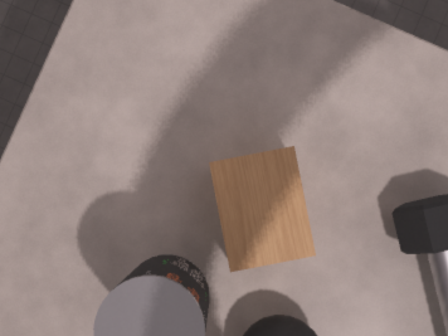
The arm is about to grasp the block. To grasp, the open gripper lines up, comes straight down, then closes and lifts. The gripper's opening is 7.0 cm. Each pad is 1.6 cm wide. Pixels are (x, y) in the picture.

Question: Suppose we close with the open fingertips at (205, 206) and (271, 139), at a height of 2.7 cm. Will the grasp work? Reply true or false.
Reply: false
